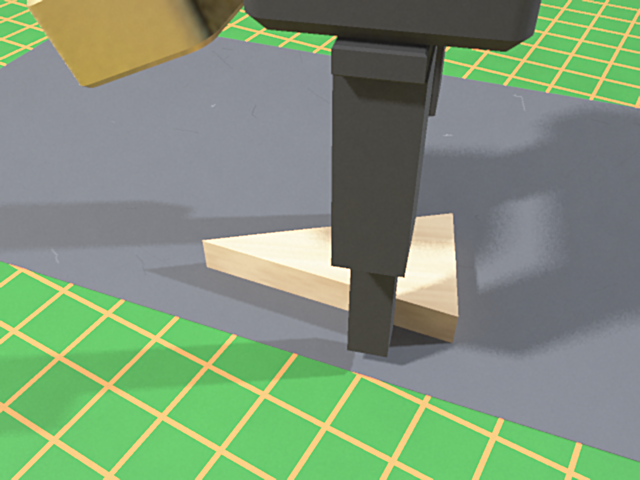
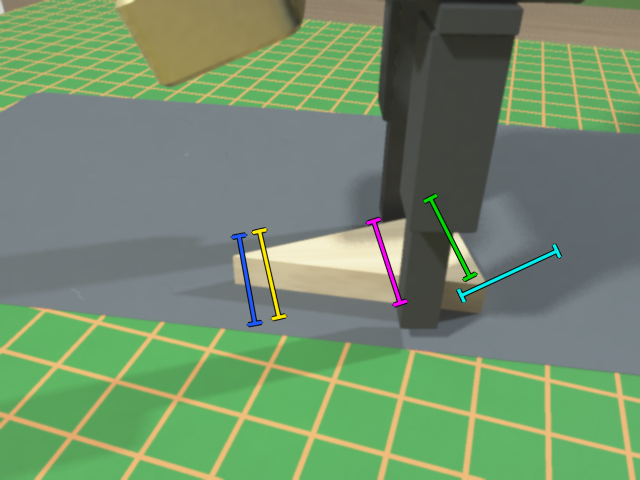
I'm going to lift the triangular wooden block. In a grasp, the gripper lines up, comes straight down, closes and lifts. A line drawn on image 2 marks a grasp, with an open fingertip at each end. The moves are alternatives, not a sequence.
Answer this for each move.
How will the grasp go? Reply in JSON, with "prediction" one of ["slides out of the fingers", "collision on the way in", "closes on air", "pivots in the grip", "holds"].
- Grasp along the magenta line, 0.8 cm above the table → {"prediction": "holds"}
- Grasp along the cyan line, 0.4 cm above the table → {"prediction": "collision on the way in"}
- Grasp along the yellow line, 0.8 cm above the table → {"prediction": "holds"}
